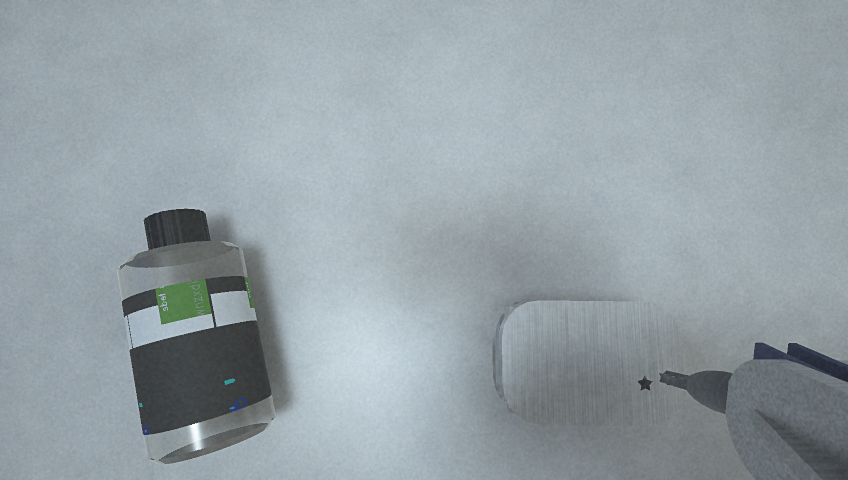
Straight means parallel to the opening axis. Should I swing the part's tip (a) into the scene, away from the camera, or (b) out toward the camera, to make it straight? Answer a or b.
a
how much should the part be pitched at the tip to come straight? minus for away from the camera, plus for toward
-7°
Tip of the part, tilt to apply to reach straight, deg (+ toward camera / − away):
-7°
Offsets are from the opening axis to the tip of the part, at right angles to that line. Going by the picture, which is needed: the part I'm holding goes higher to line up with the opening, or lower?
lower
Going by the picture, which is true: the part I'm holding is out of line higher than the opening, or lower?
higher
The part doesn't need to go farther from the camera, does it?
Yes, it does.
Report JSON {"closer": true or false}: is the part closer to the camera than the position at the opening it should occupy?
{"closer": true}
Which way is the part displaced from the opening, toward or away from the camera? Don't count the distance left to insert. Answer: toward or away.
toward
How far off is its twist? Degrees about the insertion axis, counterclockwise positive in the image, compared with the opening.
-20
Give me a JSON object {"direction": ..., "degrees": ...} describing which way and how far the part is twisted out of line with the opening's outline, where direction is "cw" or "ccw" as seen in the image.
{"direction": "cw", "degrees": 20}
